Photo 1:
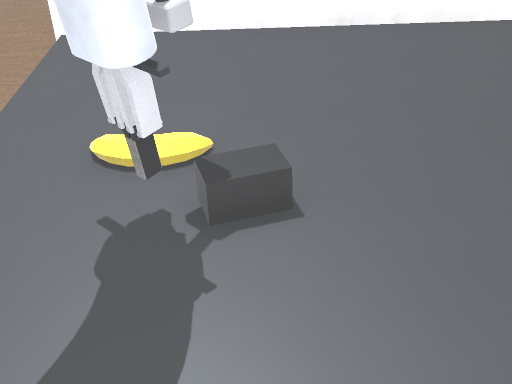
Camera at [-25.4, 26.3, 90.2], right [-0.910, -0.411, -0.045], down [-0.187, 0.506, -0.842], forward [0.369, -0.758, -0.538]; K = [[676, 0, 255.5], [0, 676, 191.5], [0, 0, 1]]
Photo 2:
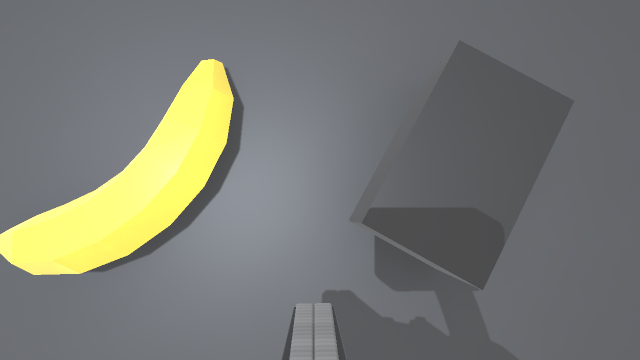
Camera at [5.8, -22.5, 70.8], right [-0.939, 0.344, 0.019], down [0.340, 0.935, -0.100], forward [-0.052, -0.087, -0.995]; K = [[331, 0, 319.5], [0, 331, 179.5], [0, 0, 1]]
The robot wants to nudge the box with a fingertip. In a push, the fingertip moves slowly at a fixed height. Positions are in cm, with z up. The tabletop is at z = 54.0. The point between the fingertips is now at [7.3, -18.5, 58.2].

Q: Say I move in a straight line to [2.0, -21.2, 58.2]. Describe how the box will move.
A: It slides along with almost no turn.

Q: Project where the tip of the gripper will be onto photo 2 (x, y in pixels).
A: [420, 211]
